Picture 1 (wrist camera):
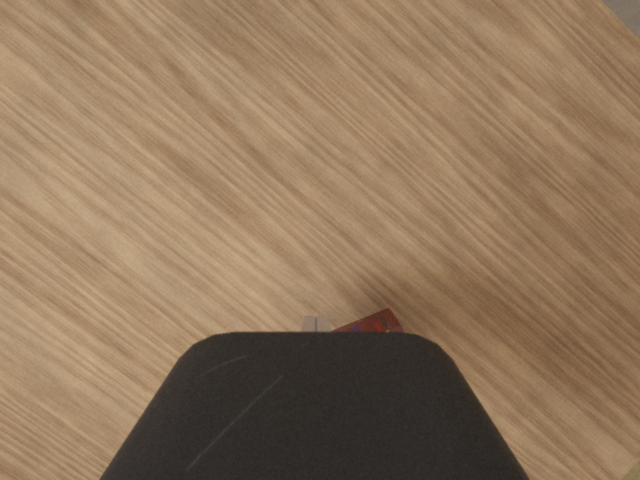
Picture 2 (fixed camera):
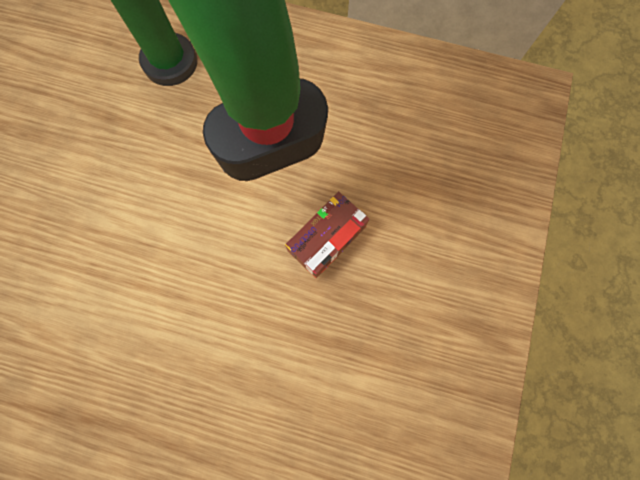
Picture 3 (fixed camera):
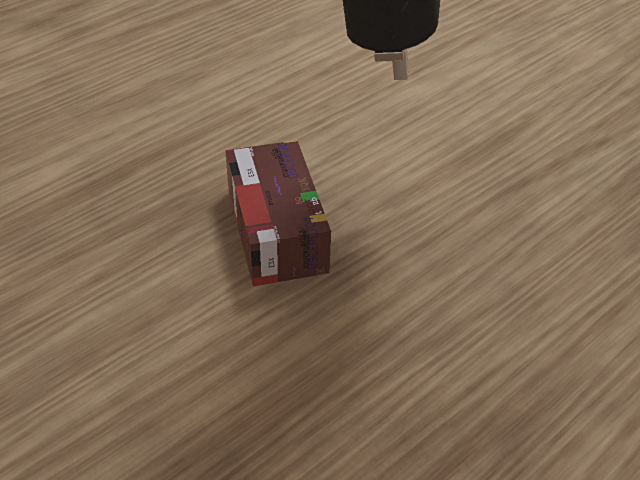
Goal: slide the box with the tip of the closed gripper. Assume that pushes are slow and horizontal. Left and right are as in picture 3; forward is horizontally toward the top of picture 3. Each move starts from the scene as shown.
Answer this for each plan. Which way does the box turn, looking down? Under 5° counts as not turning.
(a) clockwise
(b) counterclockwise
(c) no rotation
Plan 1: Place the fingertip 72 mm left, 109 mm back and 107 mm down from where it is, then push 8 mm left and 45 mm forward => c
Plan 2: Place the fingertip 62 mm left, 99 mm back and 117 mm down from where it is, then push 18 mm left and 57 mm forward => c
